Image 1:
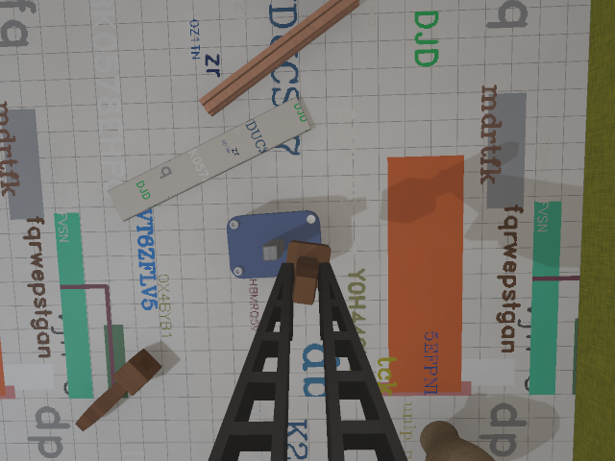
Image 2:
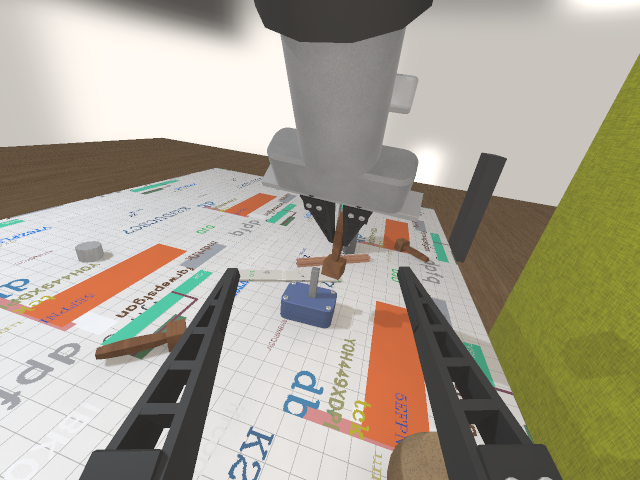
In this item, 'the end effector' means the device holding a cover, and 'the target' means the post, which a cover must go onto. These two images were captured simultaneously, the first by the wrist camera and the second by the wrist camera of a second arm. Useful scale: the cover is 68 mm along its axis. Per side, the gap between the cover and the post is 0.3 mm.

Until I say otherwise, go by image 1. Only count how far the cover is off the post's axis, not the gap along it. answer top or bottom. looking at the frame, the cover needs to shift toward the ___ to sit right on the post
top

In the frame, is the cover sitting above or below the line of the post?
Below

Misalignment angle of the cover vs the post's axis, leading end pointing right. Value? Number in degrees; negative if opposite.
-1

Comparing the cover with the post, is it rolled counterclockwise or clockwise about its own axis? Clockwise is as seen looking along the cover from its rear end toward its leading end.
clockwise

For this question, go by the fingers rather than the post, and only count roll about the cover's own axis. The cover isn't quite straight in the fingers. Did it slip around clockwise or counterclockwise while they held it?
It slipped around clockwise, 8 degrees.

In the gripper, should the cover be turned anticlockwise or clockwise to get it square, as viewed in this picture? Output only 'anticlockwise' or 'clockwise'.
anticlockwise

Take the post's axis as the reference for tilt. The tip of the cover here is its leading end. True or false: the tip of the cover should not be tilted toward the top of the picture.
False

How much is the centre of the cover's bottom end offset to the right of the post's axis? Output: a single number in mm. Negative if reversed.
20

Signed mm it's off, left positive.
-20 mm
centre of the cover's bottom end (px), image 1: [307, 261]
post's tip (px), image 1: [270, 253]
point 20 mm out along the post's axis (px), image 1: [263, 259]
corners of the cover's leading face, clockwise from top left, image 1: [291, 239], [329, 244], [324, 283], [286, 277]
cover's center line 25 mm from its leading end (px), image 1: [307, 268]
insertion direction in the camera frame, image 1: [0.02, -0.07, 1.00]
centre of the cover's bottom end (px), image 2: [332, 273]
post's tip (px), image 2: [315, 268]
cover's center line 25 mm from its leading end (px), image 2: [336, 252]
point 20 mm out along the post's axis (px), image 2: [318, 252]
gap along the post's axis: 3 mm
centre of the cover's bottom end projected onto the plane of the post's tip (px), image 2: [332, 275]
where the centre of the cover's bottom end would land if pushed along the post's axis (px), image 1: [307, 260]

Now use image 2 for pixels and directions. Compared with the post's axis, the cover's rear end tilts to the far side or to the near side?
far side
